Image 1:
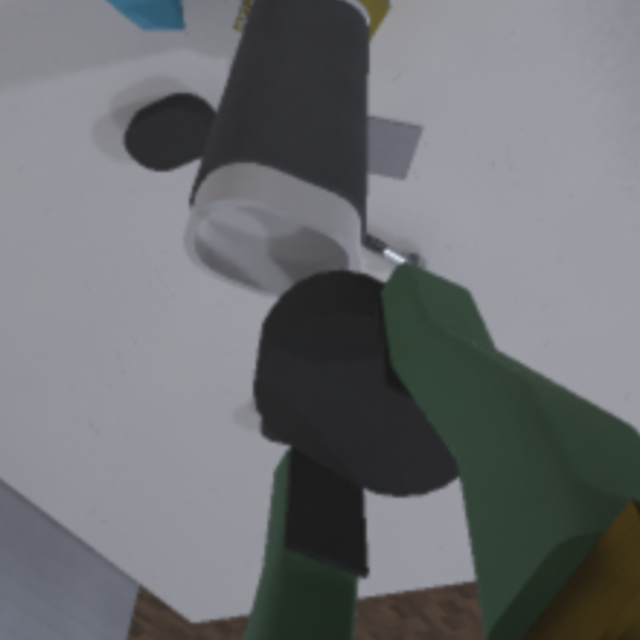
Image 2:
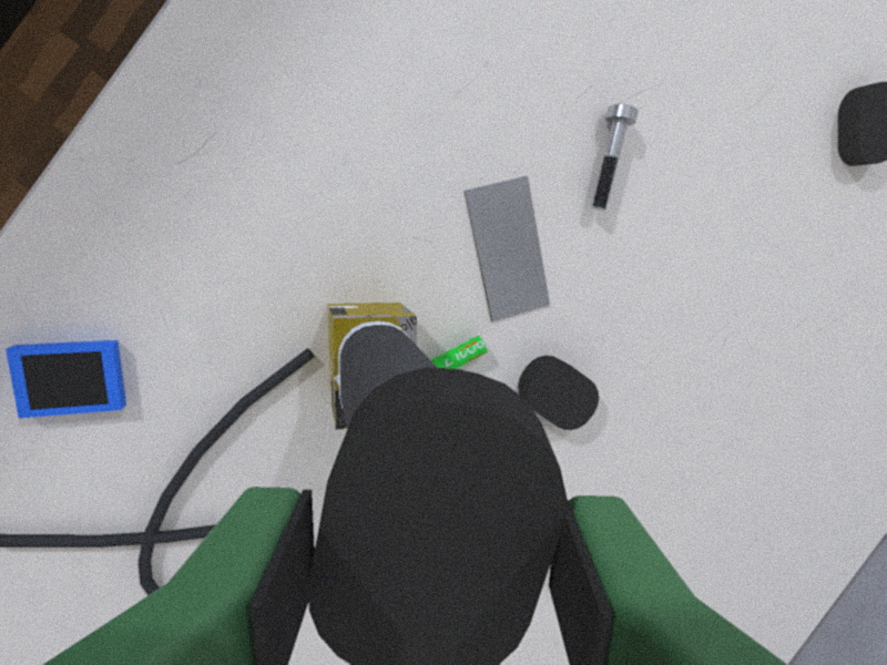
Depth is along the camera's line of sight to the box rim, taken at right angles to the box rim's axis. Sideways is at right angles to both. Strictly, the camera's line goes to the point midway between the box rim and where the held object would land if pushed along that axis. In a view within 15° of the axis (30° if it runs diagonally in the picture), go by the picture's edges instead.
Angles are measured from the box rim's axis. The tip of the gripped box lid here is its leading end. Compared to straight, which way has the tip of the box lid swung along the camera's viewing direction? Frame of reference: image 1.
Away from the camera

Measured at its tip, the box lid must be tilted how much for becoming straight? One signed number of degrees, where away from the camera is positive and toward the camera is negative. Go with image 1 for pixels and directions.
-16°

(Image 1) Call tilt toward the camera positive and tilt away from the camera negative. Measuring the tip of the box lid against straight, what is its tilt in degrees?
-16°

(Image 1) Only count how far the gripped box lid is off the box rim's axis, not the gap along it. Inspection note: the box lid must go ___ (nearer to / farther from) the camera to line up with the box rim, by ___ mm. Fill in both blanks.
Farther from, 2.0 mm

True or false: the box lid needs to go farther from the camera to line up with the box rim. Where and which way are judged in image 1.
True

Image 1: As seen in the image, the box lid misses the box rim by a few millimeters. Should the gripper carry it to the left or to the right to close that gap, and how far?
To the left, 22.7 mm

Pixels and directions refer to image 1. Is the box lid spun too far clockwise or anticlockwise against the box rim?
clockwise

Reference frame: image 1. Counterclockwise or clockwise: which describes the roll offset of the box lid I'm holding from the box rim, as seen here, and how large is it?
Clockwise, 11°.

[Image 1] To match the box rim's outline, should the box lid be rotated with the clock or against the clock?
against

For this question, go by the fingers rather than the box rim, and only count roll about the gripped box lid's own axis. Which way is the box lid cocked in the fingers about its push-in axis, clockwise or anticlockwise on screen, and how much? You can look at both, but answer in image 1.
clockwise, 11°

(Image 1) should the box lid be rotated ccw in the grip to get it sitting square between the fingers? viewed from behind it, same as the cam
yes

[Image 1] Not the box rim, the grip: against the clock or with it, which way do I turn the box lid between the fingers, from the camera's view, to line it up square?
against

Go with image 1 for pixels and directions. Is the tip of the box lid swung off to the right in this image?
No.
